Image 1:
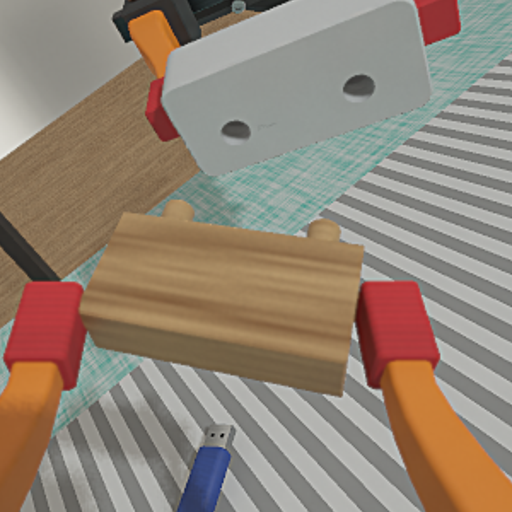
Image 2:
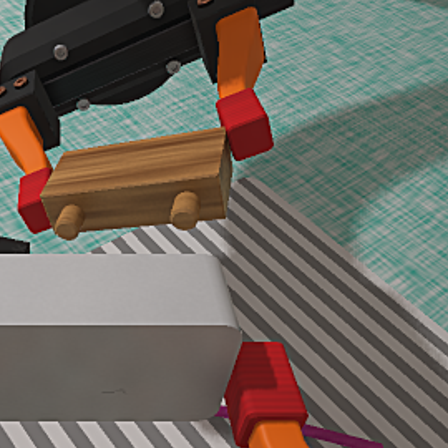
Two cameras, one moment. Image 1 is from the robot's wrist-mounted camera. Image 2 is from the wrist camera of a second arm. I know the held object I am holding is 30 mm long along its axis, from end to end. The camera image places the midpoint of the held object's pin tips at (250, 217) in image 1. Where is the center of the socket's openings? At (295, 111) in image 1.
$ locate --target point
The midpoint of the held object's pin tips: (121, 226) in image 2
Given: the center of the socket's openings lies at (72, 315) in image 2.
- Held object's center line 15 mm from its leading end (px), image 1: (230, 280)
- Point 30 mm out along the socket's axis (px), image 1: (309, 203)
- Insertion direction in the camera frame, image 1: [0.01, -0.71, 0.70]
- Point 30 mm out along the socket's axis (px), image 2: (71, 220)
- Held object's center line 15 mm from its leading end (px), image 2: (134, 190)
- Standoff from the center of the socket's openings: 28 mm
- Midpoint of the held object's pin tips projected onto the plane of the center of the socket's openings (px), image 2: (132, 317)
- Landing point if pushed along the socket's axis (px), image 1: (247, 130)
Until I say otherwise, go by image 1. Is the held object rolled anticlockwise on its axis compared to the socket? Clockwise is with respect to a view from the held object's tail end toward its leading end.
No
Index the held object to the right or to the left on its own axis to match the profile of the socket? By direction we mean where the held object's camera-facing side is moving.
Left
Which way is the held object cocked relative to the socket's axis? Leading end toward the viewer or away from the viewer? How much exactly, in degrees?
4 deg toward
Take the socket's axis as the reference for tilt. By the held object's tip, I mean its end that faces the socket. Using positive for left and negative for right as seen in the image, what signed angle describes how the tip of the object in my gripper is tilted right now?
-16°
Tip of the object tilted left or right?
Right
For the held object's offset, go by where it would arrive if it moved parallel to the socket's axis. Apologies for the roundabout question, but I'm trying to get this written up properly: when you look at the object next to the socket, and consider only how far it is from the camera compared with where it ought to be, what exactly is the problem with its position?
It's too far from the camera
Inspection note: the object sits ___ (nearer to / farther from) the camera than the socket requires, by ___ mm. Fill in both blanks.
Farther from, 4 mm
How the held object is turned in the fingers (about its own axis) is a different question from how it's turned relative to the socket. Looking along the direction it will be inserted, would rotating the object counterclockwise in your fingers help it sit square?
No
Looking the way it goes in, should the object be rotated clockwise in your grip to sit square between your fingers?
Yes
